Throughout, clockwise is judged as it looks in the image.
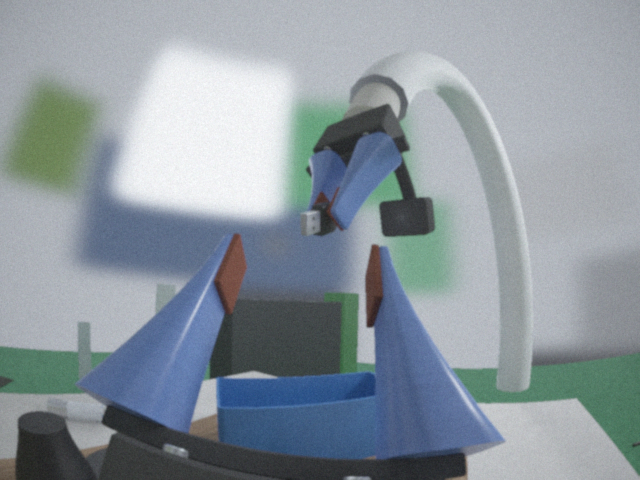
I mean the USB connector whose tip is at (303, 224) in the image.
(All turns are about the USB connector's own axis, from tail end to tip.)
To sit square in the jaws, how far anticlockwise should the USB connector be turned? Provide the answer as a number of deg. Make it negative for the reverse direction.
16
